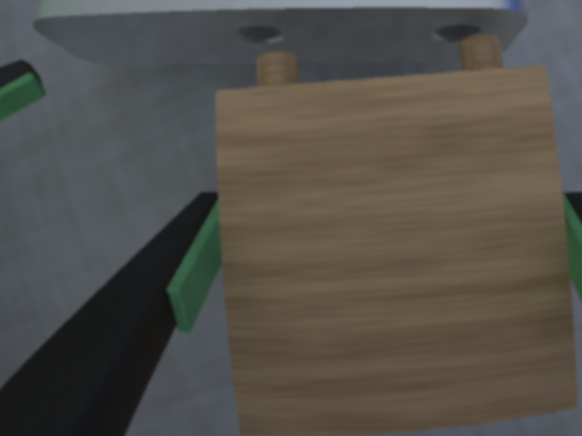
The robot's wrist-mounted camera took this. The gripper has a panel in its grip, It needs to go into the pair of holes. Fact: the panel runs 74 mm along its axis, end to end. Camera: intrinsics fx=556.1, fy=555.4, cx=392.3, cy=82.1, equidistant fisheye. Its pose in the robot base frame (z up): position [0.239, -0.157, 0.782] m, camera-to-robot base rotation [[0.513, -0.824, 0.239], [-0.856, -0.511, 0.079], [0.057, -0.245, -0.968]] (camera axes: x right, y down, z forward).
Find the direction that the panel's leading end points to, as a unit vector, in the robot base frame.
[0.81, 0.58, 0.00]
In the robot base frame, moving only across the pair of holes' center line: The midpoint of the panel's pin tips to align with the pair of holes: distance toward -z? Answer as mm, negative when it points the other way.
+2
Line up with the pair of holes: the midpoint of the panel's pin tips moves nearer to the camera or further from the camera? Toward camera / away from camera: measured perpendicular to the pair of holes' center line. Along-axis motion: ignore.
further
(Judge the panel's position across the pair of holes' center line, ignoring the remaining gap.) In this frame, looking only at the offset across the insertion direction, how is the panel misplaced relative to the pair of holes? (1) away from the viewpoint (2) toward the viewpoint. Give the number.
2
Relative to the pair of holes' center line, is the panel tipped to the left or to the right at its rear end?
right
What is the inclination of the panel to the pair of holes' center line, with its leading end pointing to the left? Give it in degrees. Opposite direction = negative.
+3.4
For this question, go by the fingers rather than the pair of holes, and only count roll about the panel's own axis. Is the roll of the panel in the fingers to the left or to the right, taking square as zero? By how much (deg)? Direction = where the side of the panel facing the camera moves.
0.0 degrees
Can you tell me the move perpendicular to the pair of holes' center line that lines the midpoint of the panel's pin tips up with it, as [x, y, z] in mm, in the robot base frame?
[-2.1, 3.3, -1.7]
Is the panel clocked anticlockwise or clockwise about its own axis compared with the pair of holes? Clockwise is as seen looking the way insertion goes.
anticlockwise
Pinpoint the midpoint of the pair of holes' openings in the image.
[358, 34]
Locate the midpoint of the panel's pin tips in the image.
[378, 47]
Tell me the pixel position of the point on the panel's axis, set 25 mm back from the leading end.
[387, 171]
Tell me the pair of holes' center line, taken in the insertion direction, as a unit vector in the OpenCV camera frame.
[-0.02, -0.97, 0.24]
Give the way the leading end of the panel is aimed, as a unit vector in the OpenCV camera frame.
[-0.08, -0.97, 0.24]
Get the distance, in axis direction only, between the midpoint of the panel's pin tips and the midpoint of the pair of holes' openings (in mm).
3
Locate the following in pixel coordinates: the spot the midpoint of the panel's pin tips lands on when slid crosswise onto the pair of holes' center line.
[358, 49]
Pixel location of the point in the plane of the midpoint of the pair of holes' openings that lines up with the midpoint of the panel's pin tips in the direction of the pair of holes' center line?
[377, 31]
